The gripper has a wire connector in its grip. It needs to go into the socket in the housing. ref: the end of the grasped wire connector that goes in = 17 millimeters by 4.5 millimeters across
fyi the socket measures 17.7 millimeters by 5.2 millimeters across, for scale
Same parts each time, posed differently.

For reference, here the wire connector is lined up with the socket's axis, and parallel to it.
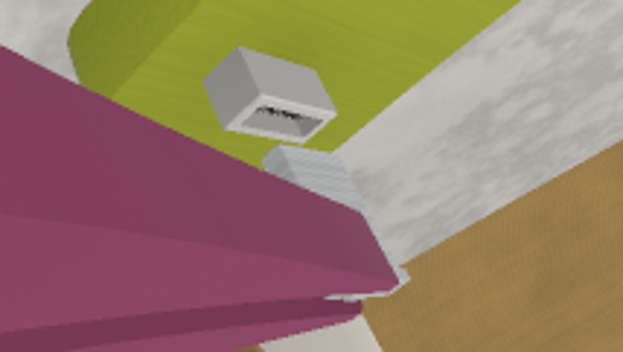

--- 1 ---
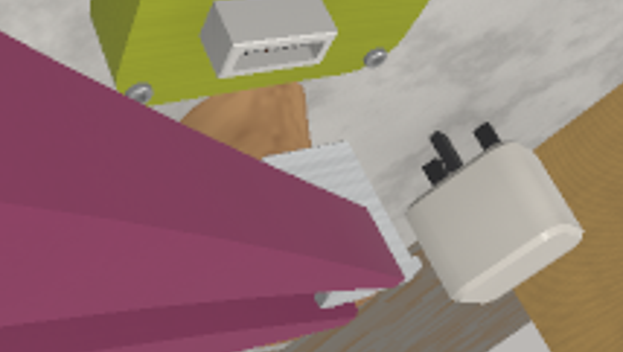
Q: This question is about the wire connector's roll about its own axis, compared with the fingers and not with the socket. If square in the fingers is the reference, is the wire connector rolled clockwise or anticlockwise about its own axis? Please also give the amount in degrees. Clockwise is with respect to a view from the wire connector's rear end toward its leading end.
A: 25.7° anticlockwise
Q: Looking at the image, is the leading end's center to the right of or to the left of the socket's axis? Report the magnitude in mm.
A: 4.3 mm left
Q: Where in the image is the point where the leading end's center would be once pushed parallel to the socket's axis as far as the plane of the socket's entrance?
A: [253, 58]

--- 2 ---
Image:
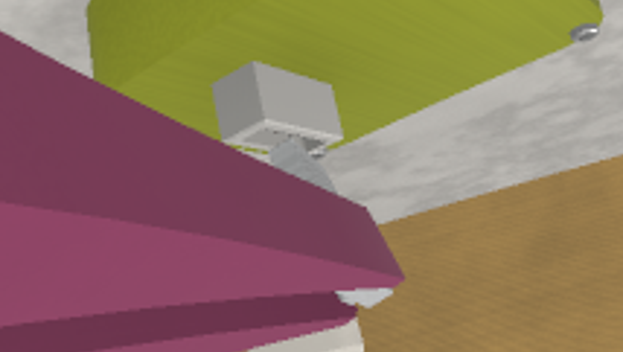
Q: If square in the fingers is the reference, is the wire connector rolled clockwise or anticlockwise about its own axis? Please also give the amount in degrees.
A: 19.3° clockwise
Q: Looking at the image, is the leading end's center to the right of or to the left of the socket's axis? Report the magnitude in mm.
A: 1.1 mm right
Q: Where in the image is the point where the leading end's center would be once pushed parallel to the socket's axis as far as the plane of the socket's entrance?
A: [292, 143]

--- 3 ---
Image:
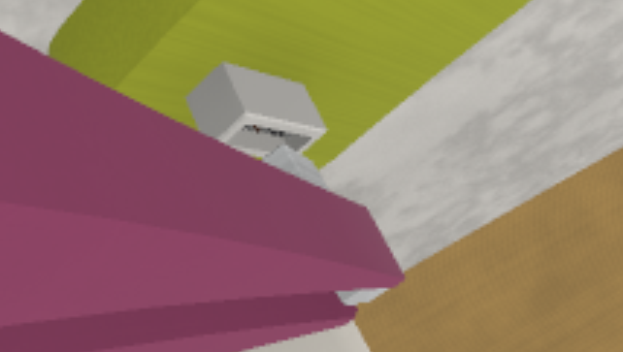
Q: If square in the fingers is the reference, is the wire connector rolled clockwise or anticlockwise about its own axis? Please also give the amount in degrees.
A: 19.0° clockwise
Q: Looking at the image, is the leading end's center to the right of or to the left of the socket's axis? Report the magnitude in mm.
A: 1.0 mm right
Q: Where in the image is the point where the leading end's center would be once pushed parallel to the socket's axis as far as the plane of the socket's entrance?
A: [278, 142]

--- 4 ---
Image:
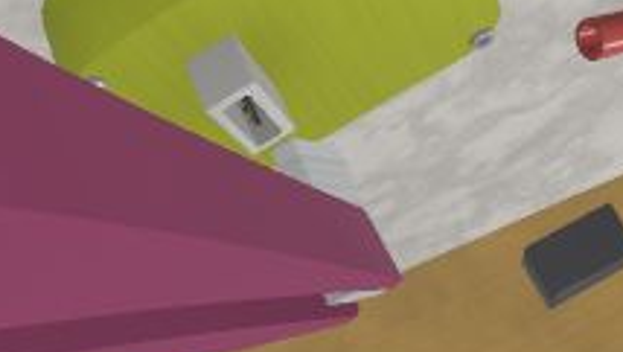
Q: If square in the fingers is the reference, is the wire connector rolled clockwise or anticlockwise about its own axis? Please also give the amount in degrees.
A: 6.2° clockwise
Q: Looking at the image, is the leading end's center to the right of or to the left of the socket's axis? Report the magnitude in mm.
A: 5.9 mm right
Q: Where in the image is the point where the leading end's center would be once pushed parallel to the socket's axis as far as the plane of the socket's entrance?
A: [284, 103]

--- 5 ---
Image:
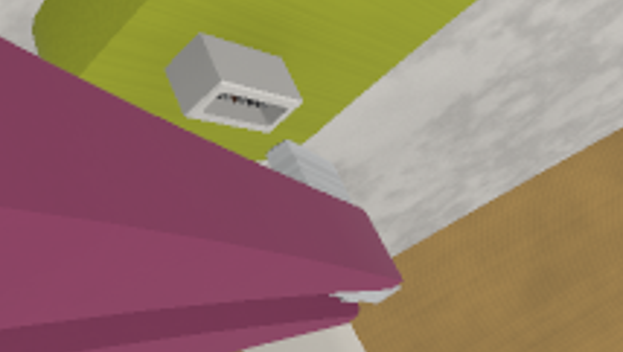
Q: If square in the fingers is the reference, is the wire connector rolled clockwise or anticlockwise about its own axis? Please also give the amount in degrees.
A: 11.5° clockwise
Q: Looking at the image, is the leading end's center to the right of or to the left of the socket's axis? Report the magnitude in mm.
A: 4.4 mm right
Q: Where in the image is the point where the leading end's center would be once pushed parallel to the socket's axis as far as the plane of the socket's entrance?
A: [274, 107]

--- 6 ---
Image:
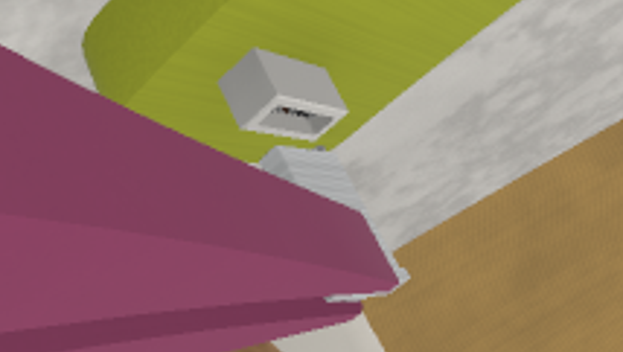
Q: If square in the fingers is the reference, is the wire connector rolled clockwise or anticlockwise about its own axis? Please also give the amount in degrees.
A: 0.0°
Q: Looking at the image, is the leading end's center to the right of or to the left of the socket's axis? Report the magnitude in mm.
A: 2.6 mm left
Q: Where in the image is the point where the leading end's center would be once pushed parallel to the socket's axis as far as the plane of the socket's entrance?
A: [278, 118]
